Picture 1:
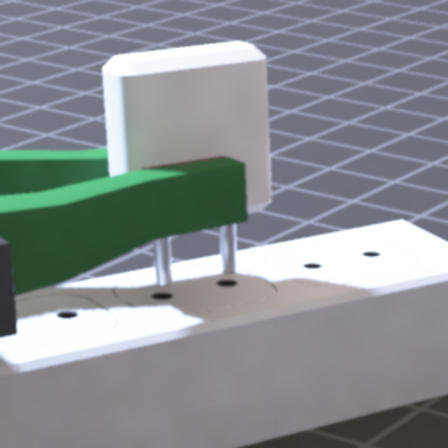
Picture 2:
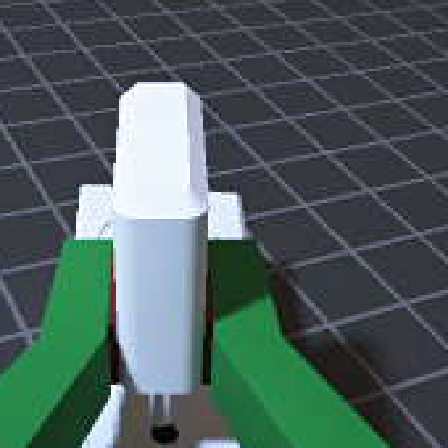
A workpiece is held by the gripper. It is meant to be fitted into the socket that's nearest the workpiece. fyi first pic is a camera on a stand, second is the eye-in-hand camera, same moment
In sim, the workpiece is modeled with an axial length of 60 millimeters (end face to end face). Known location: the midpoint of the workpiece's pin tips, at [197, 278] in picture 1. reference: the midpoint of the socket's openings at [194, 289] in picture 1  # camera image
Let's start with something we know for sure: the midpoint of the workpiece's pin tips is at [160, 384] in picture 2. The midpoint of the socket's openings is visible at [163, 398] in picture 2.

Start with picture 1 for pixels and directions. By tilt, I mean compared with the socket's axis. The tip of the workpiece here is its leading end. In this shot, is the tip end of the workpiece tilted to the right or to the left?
It's tilted to the right.
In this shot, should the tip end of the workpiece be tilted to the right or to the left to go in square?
It should be tilted to the left.
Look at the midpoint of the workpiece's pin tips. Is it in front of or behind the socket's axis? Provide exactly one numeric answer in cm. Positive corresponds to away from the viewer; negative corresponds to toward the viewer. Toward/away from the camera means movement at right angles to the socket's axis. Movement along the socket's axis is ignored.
0.13
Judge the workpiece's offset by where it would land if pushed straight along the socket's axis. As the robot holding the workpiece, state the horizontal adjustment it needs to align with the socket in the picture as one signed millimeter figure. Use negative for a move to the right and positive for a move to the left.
+0.7 mm
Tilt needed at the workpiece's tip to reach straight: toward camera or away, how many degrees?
Away, 4°
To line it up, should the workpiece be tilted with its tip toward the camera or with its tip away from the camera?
Tilt it 4° with its tip away from the camera.
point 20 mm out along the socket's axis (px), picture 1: [193, 217]
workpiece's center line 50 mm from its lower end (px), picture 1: [187, 89]
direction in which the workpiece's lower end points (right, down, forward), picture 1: [0.01, 0.95, 0.30]
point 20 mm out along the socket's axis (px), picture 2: [172, 327]
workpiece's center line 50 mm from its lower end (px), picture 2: [160, 182]
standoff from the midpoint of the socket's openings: 0.26 cm
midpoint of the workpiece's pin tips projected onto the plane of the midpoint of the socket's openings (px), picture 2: [159, 393]
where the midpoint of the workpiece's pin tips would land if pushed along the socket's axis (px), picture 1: [197, 287]
